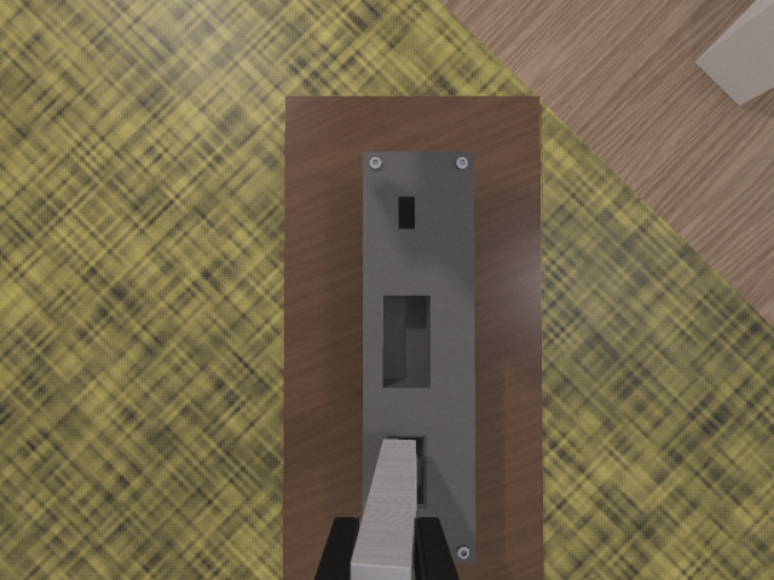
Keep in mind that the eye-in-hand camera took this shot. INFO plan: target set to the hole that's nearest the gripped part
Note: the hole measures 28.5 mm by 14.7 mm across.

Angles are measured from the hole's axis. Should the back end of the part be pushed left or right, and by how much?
Right, 5.7°
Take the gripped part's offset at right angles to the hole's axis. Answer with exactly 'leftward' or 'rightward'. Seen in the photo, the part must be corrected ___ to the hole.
rightward
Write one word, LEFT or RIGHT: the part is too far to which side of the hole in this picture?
LEFT
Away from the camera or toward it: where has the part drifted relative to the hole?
Toward it
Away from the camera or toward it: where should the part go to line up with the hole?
Away from it
